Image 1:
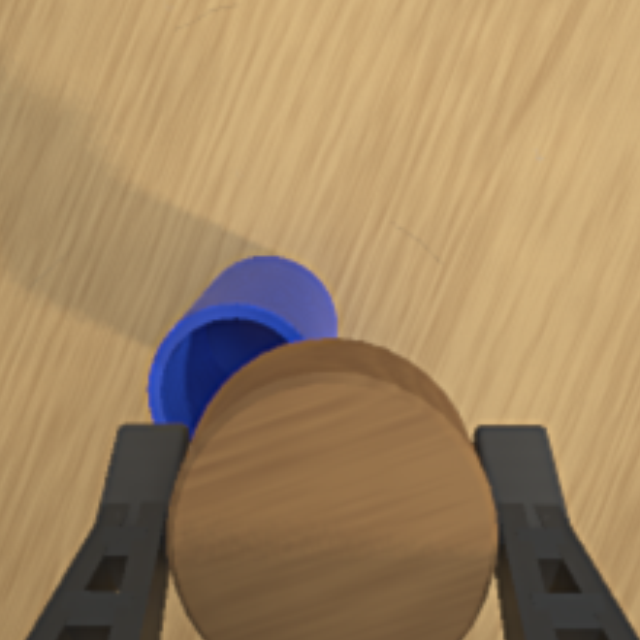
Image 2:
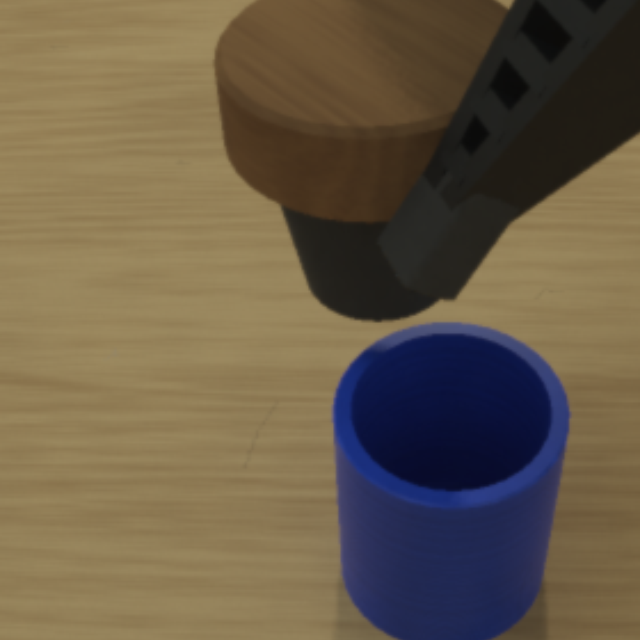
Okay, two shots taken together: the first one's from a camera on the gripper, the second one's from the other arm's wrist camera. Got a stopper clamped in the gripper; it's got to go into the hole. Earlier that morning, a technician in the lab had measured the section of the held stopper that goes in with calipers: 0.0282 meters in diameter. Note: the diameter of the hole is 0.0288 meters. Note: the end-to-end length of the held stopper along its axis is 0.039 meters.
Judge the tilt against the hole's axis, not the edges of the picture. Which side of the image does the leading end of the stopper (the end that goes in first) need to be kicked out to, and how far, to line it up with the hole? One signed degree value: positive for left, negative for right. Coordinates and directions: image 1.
-4°
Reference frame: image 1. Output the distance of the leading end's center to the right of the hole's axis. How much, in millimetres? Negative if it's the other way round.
16.7
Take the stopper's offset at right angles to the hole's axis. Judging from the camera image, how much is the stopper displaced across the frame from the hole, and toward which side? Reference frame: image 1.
16.7 mm toward the right
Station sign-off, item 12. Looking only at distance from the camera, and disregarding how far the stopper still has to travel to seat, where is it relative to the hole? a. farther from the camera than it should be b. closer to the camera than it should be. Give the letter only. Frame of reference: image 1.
b
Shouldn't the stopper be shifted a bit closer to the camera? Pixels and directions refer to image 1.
No
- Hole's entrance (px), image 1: (235, 394)
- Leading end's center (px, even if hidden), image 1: (331, 403)
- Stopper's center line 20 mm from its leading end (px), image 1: (331, 461)
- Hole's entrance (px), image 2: (451, 408)
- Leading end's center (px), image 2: (379, 270)
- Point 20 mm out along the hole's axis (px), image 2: (457, 313)
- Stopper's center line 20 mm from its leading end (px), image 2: (375, 159)
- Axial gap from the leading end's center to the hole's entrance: 11.6 mm
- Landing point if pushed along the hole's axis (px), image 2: (380, 324)
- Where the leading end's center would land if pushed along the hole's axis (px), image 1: (335, 376)
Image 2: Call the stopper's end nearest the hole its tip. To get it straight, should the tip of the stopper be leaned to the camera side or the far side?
Lean it 3° to the far side.
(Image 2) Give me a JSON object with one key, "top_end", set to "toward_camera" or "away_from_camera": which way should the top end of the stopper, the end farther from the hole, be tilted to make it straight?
{"top_end": "toward_camera"}
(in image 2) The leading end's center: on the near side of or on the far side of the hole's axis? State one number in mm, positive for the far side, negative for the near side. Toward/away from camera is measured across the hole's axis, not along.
15.9
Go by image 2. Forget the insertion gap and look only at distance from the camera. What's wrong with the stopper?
Too far from the camera.
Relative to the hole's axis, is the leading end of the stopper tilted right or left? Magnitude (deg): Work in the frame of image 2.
2 degrees right
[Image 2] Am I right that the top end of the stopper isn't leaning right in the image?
Yes
